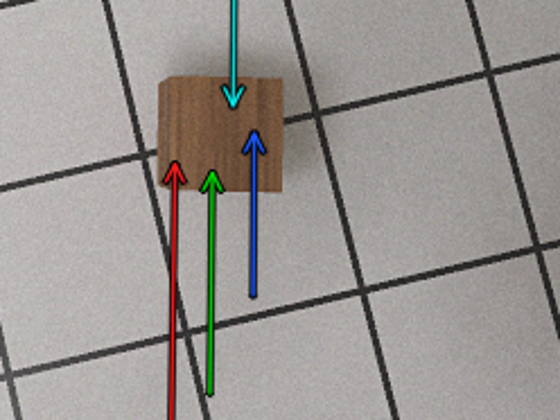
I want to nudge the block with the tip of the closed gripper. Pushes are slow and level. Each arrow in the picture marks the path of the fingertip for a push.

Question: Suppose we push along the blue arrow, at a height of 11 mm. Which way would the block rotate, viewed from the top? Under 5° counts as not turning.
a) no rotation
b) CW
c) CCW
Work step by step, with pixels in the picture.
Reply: The push goes from (253, 295) to (254, 133).
In the picture, it goes mostly up.
The center of mass is at (216, 134).
The push's line passes right of the center of mass.
Pushing up, right of the center of mass, turns it counterclockwise.
Answer: c
